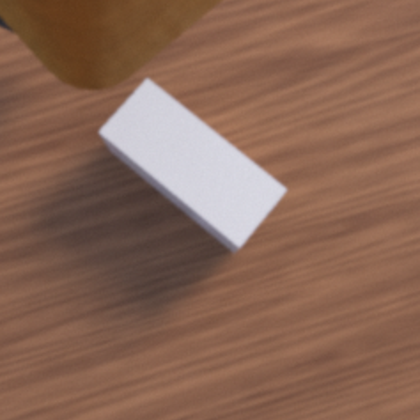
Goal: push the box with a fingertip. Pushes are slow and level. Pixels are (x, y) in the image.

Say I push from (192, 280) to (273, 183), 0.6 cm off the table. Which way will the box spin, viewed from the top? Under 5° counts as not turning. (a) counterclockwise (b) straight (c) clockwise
a
